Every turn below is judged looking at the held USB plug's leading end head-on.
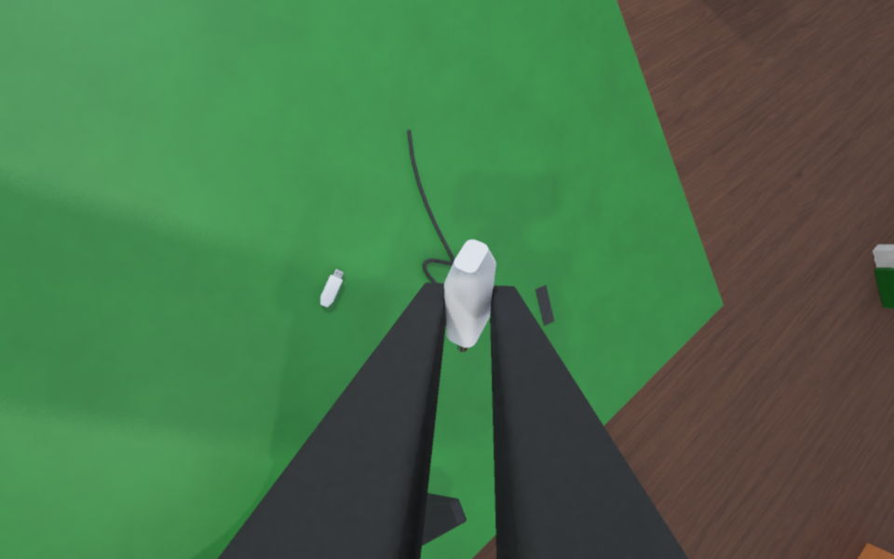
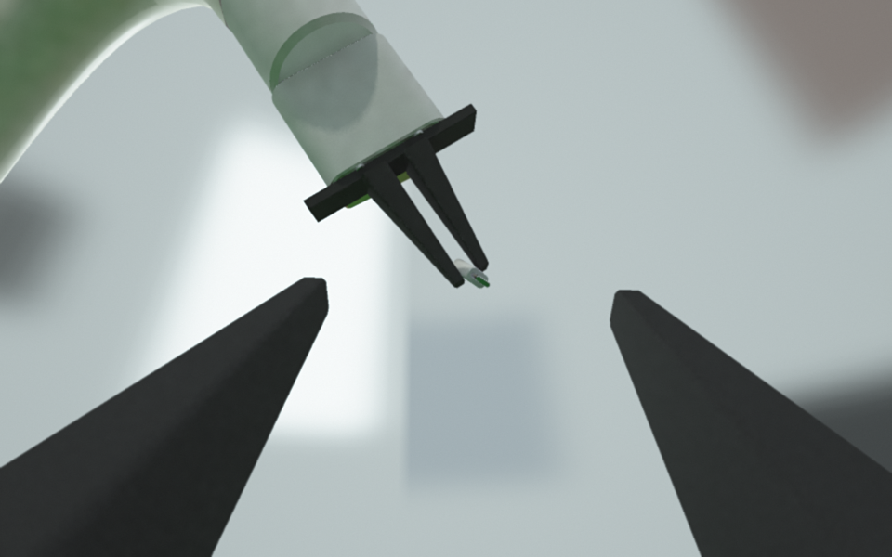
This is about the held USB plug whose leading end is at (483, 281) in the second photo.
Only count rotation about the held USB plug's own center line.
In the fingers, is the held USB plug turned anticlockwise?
Yes
